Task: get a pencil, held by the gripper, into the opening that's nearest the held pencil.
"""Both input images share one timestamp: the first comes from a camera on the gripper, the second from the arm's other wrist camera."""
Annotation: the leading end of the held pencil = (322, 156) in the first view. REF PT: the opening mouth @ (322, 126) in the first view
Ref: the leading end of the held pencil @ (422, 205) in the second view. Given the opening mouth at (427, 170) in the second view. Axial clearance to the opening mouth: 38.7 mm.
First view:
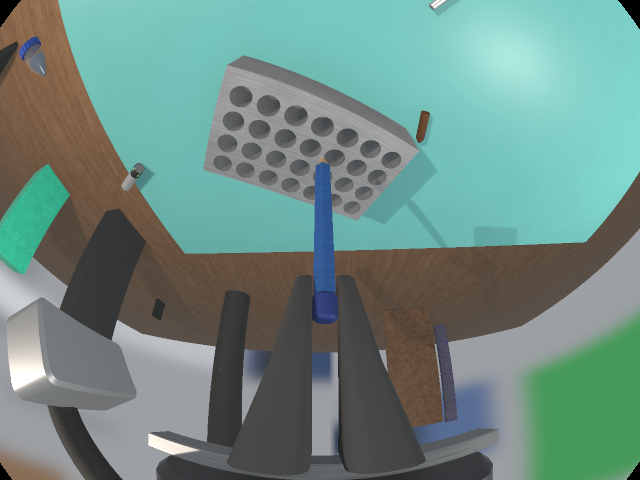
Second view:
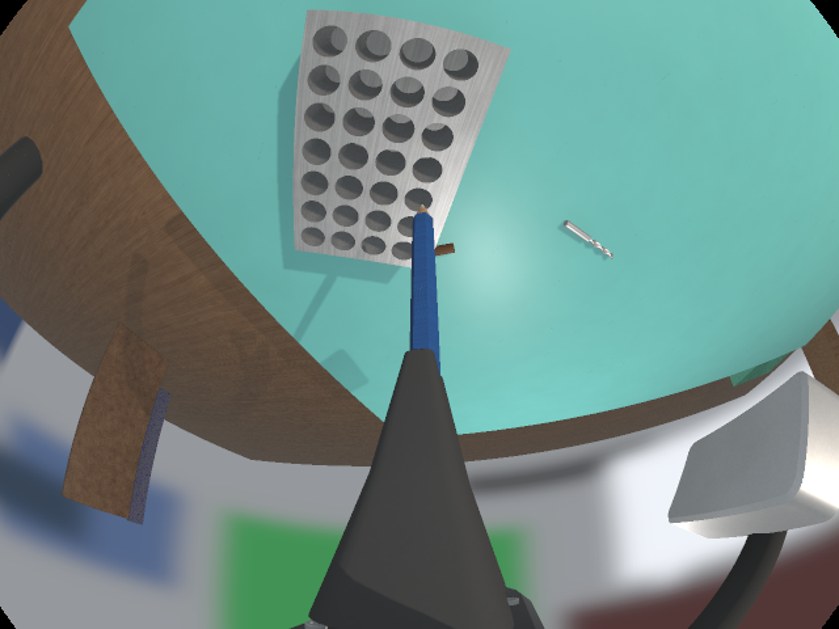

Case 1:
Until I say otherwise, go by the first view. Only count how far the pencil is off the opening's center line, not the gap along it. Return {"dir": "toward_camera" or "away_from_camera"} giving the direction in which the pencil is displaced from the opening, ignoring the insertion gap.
{"dir": "away_from_camera"}
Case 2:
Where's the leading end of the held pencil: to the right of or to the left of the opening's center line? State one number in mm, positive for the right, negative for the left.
-0.1
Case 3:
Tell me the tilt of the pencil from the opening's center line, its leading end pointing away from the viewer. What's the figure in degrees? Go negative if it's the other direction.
0
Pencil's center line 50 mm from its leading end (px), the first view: (323, 211)
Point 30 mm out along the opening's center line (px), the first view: (322, 145)
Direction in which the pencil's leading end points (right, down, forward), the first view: [0.00, -0.81, 0.59]
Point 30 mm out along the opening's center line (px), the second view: (428, 195)
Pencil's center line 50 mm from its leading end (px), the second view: (423, 276)
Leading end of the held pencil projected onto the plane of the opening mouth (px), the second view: (421, 171)
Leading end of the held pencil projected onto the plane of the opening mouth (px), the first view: (322, 130)
